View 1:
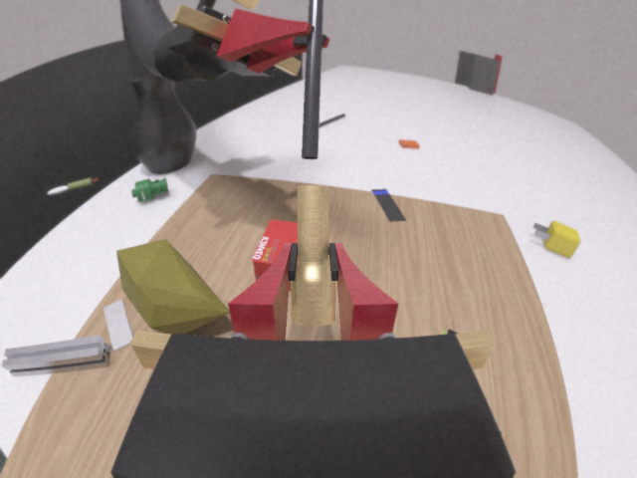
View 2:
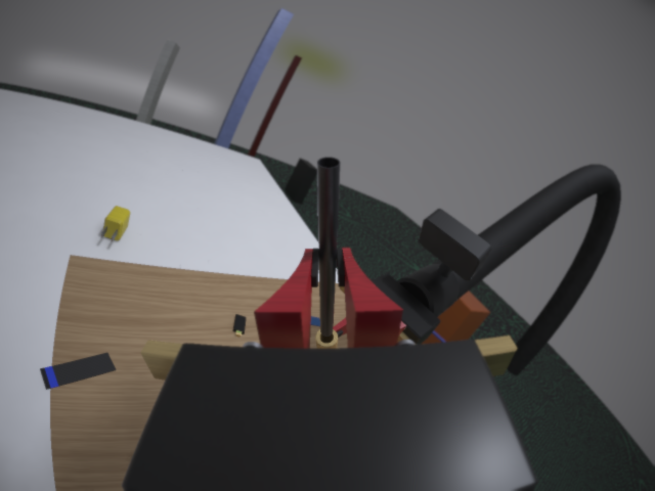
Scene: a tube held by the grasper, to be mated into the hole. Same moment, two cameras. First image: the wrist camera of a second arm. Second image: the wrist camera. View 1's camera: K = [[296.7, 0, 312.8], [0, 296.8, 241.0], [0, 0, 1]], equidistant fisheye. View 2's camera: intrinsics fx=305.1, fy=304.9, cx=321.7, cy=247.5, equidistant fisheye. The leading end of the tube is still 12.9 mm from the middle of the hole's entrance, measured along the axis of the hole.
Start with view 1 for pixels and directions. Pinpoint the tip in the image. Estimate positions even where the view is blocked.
(309, 158)
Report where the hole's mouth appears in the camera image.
(313, 187)
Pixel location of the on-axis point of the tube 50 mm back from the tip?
(313, 56)
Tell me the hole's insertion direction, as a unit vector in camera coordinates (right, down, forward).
[0.00, 1.00, 0.05]
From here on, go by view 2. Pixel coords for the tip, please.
(326, 330)
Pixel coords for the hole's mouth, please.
(326, 336)
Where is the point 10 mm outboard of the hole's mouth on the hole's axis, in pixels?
(326, 330)
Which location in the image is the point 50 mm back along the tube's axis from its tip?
(327, 276)
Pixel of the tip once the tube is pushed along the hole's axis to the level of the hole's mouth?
(326, 339)
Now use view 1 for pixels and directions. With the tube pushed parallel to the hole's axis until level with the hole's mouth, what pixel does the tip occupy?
(309, 187)
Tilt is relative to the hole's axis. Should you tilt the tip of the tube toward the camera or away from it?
toward
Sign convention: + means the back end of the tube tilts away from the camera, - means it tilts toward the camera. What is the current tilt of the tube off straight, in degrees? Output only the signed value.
-3
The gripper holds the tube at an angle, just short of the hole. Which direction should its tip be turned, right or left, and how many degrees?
Right, 2 degrees
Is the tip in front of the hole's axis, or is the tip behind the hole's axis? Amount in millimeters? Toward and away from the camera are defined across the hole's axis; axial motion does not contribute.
Behind, 1 mm
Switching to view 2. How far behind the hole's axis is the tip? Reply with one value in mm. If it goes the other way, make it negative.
-2
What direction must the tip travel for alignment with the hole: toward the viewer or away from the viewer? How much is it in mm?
Away, 2 mm
